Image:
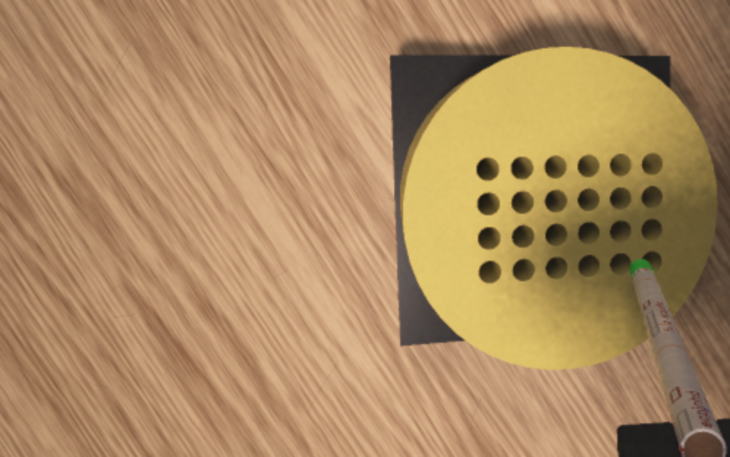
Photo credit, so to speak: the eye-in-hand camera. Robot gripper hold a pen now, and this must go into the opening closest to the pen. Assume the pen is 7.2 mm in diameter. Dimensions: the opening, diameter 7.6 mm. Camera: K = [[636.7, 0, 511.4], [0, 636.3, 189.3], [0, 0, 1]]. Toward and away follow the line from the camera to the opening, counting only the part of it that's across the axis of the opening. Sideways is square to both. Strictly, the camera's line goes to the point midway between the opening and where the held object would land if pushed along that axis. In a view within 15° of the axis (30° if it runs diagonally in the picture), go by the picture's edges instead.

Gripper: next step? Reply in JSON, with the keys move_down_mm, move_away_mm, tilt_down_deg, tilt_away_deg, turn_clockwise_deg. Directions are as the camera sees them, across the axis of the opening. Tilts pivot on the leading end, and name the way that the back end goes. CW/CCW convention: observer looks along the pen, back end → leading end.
{"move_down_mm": 1.9, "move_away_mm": -2.9, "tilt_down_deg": -11, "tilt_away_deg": 14, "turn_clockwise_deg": 0}
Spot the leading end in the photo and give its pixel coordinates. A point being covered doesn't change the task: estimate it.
(640, 268)
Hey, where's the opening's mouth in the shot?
(620, 264)
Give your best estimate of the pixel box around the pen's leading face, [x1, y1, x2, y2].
[632, 261, 648, 276]
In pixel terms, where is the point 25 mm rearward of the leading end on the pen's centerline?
(648, 291)
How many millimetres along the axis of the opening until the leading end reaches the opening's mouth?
9 mm
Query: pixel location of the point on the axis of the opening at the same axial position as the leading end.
(630, 269)
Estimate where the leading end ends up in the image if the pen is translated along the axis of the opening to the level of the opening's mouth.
(630, 263)
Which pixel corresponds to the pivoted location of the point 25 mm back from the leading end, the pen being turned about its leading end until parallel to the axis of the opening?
(674, 287)
